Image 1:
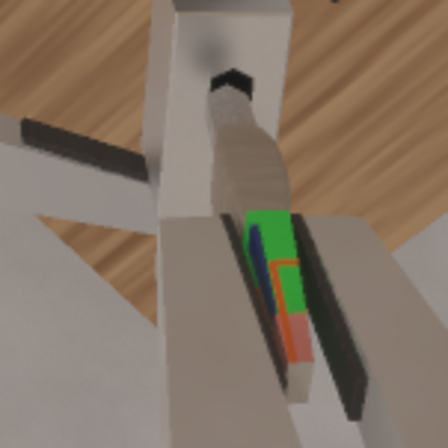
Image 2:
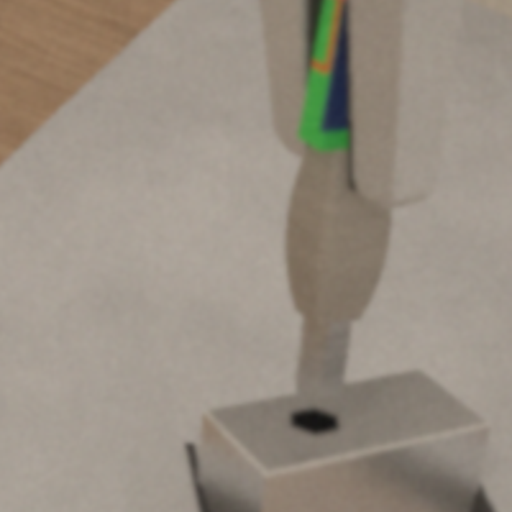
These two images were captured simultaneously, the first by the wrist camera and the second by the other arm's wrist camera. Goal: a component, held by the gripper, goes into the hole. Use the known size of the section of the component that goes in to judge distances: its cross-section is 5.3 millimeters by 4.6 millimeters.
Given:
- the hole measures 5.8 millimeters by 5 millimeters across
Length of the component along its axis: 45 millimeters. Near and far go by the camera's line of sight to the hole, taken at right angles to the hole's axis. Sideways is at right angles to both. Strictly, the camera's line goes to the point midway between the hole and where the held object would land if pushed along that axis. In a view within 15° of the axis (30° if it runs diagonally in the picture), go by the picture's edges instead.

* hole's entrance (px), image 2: x=314, y=421
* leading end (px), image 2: x=318, y=387
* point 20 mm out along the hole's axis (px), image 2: x=334, y=239
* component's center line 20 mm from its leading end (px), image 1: x=254, y=211
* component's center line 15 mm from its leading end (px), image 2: x=335, y=248
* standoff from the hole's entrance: 0.49 cm
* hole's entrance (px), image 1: x=231, y=89
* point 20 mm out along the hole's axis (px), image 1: x=263, y=191
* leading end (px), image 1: x=225, y=104

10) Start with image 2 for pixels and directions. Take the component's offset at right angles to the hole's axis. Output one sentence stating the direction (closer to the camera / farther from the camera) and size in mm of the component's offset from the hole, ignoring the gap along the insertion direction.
The component is 2.0 mm closer to the camera.
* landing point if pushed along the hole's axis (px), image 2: x=313, y=430
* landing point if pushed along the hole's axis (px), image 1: x=218, y=81
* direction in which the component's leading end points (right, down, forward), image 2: [-0.01, 0.86, 0.50]
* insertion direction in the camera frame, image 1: [0.01, -0.56, 0.83]

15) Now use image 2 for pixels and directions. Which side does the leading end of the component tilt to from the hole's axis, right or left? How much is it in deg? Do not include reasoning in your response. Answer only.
left, 1°

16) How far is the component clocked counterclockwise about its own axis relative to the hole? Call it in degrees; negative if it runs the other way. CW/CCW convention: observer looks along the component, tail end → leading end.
1

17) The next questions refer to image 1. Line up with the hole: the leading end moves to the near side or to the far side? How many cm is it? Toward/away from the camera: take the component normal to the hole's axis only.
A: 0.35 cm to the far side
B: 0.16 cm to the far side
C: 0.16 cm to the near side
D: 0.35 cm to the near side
B

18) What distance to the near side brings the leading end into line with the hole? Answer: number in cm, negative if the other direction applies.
-0.16

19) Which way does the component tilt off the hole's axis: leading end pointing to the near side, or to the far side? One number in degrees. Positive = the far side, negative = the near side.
0
